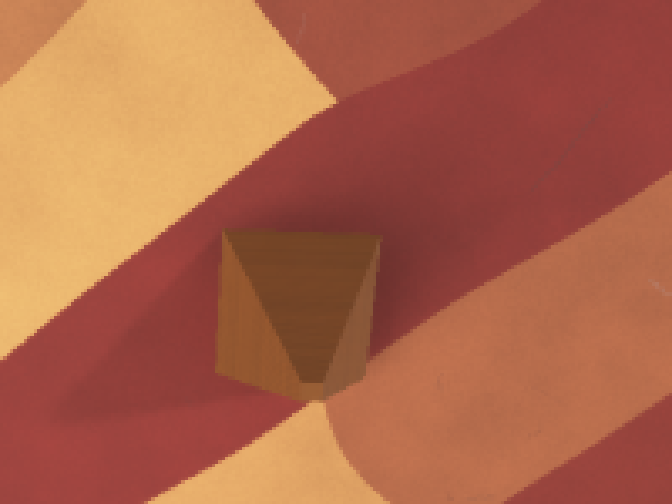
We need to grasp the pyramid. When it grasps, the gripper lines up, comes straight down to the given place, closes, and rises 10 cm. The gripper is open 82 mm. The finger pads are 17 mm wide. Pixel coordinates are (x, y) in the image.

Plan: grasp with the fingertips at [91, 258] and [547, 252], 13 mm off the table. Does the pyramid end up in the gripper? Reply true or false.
true
